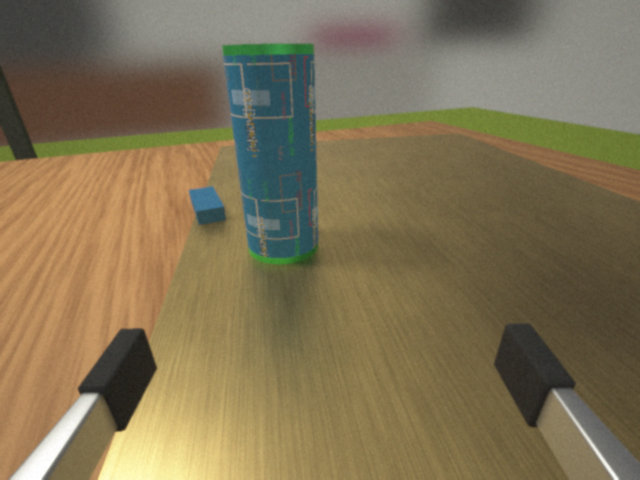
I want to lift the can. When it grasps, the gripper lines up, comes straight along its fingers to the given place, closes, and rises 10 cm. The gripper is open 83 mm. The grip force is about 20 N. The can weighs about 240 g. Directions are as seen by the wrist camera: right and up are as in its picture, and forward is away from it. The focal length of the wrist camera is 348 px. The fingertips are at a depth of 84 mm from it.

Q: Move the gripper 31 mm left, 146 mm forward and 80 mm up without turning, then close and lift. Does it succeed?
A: Yes.

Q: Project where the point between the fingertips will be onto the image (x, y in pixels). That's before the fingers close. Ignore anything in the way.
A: [275, 157]

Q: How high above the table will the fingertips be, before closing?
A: 69 mm

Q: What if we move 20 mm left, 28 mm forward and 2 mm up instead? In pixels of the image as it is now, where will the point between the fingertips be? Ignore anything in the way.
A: [260, 312]

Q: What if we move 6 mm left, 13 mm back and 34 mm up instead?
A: [294, 200]

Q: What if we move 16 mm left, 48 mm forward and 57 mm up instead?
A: [280, 155]

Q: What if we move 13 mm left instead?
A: [268, 346]

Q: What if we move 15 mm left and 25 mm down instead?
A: [260, 450]

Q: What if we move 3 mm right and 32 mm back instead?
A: [346, 413]

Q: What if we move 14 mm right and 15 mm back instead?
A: [398, 370]
